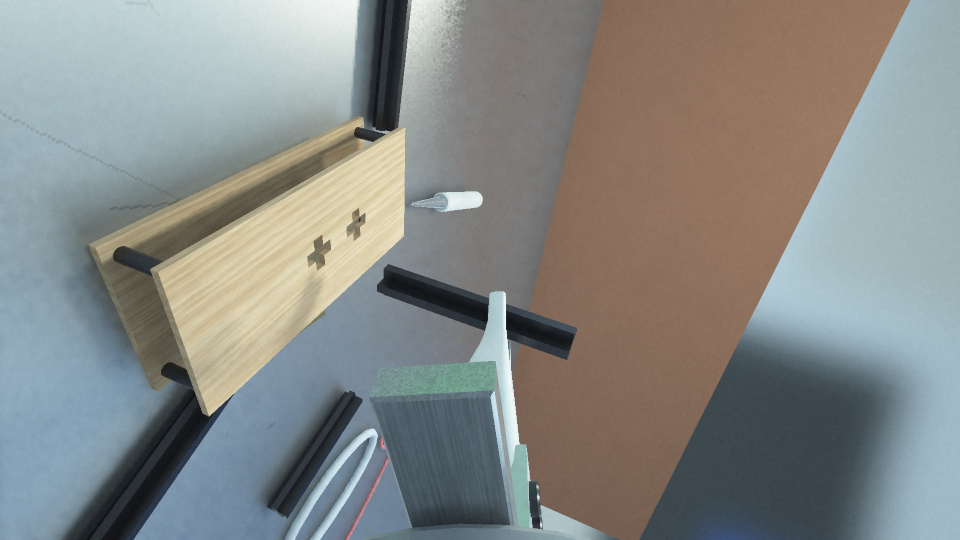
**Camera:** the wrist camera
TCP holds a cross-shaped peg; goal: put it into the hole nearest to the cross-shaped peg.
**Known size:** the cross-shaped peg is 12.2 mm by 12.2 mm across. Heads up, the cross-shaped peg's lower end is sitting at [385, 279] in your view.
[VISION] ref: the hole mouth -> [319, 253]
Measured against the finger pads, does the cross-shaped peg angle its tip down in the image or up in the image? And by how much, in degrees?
Up, 14.4 degrees
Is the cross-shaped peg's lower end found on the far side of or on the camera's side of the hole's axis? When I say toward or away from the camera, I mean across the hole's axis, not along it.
Far side
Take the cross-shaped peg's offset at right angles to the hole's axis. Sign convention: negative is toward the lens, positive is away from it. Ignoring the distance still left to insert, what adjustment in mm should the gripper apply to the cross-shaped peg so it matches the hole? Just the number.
-4.9
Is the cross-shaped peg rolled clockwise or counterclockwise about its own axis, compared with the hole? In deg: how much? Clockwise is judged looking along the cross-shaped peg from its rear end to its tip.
Clockwise, 0.9 degrees
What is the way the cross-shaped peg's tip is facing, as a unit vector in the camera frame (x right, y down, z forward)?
[-0.92, -0.30, 0.25]
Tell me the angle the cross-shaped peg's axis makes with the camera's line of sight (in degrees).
65.5 degrees
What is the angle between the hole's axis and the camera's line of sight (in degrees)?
57.7 degrees
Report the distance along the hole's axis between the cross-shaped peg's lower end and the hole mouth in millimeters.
27.2 mm
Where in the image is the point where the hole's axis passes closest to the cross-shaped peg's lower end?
[381, 274]
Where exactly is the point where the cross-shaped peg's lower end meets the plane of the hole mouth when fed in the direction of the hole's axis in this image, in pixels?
[325, 258]
